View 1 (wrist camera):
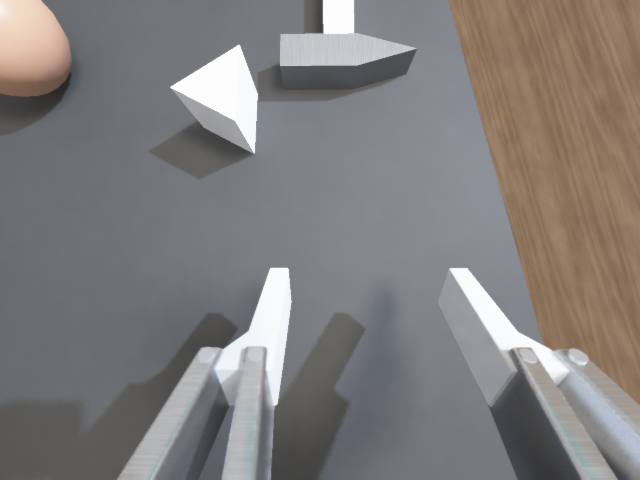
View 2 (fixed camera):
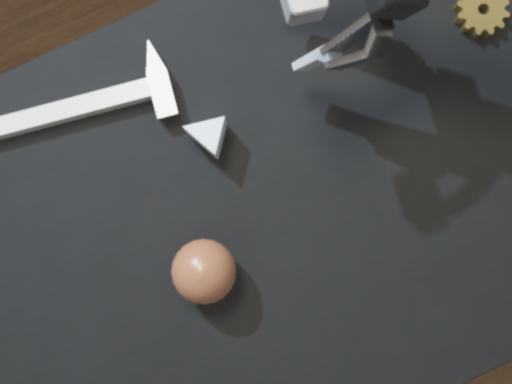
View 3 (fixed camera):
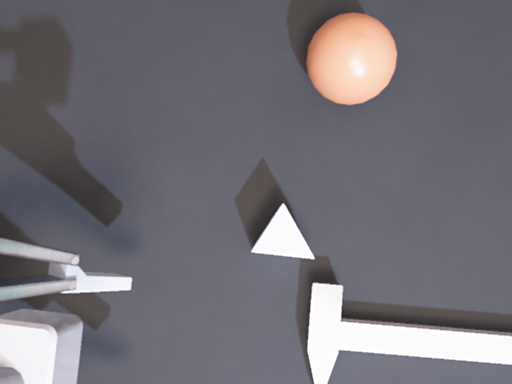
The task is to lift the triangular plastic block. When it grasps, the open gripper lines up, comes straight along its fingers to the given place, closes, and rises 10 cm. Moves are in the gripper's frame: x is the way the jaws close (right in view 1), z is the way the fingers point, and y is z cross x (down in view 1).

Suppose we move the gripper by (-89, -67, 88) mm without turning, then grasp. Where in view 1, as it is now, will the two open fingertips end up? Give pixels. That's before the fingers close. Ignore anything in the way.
(152, 105) and (269, 104)

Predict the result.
It's held firmly, and lifts cleanly.

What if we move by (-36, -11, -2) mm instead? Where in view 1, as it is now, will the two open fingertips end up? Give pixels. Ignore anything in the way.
(206, 272) and (369, 272)

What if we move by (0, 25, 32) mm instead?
(297, 279) and (412, 280)

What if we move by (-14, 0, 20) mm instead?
(268, 260) and (403, 260)

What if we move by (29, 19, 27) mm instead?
(345, 278) and (466, 279)
